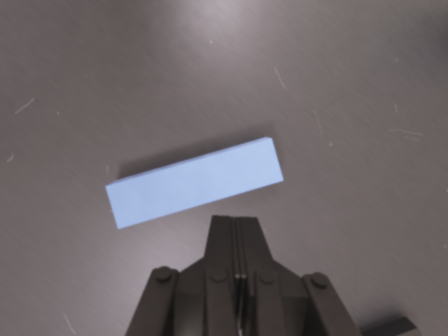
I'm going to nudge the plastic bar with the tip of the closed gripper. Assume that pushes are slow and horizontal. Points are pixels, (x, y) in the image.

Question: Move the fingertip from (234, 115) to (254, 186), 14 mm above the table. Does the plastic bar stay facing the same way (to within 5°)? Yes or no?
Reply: No

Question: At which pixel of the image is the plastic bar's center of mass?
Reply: (196, 180)

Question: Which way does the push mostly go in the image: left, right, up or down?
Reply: down
